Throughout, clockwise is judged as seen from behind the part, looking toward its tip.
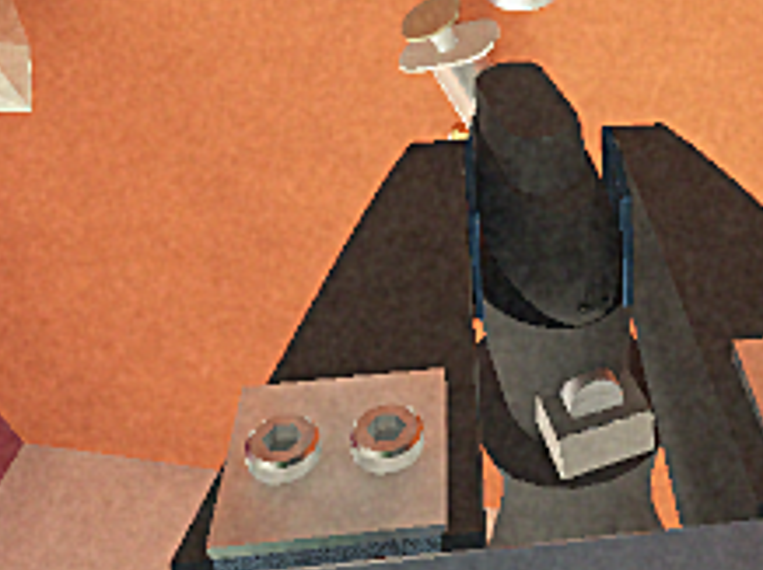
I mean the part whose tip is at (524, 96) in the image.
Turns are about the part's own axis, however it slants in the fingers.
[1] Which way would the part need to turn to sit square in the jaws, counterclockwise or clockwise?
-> counterclockwise
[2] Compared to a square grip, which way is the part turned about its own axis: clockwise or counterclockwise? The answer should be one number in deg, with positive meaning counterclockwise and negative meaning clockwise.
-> -12
